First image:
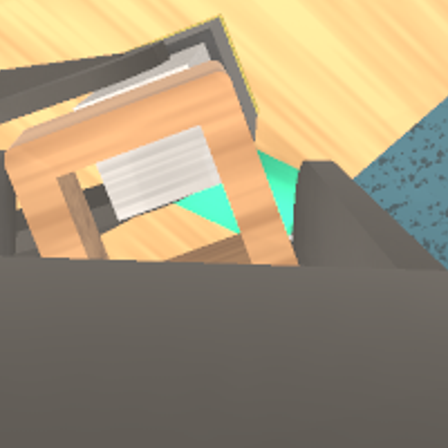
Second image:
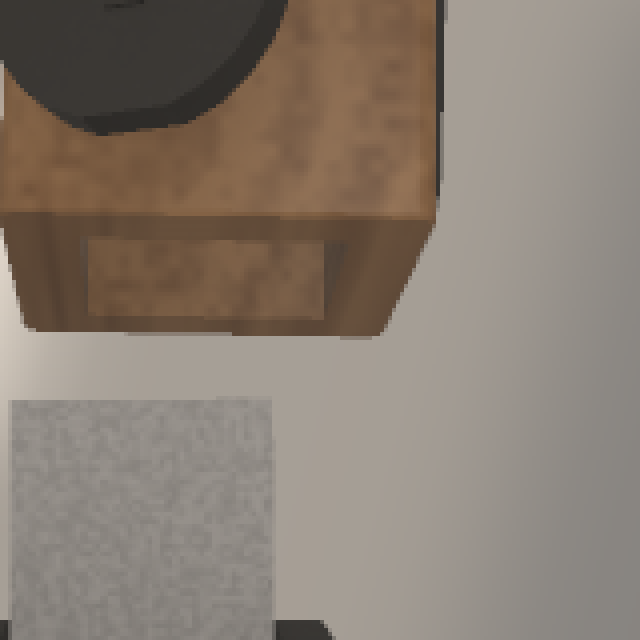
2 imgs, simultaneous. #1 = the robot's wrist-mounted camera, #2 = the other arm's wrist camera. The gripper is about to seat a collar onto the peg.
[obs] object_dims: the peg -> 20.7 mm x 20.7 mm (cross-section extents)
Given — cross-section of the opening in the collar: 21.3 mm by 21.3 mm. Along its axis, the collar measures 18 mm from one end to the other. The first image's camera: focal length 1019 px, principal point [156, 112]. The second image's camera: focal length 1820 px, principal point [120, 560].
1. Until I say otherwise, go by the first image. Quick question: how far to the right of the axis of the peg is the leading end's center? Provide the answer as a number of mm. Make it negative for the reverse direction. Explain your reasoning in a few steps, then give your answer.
Leading end at [155, 193], peg at [152, 143]
Gap along the axis ≈ 11.3 mm
Pushed straight on, it lands at [163, 177]
Its miss has a component of 10.9 px to the right
Scale that way ≈ 5.93 px/mm
Offset = 10.9 / 5.93 = 1.8 mm
=> 1.8

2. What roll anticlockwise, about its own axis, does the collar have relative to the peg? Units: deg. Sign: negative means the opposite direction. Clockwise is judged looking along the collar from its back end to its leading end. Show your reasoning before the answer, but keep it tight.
Across its leading end, its midline runs from [56, 229] to [256, 156]
Matched to the peg, that would run from [57, 231] to [255, 154]
So it's rolled about 1° clockwise
=> -1

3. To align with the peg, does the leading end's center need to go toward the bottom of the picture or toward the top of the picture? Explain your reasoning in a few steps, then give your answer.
Leading end at [155, 193], peg at [152, 143]
Gap along the axis ≈ 11.3 mm
Pushed straight on, it lands at [163, 177]
Its miss has a component of 33.7 px toward the bottom of the picture
Scale that way ≈ 5.85 px/mm
Offset = 33.7 / 5.85 = 5.8 mm
=> Up

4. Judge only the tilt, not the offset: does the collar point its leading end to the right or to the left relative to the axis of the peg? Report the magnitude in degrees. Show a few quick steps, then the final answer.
Leading end at [155, 193]
10 mm back along its center line: [155, 208]
If it were straight, that would be at [148, 209]
The difference has a component of 7.1 px to the right
At about 6.74 px/mm, that's 7.1 / 6.74 = 1.1 mm
Its back end leans asin(1.1 / 10) = 6° that way, so its leading end points to the left
=> Left, 6°

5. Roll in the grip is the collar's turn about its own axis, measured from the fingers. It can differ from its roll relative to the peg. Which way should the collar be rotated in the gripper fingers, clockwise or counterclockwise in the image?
Clockwise
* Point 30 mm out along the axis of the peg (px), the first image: [127, 183]
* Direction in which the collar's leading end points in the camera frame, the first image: [0.01, -0.14, 0.99]
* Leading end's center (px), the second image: [209, 281]
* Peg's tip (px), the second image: [138, 415]
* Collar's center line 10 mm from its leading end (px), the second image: [211, 168]
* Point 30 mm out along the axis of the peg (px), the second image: [136, 65]
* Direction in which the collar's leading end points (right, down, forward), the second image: [-0.02, 0.99, -0.15]
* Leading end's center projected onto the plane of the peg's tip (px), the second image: [210, 414]
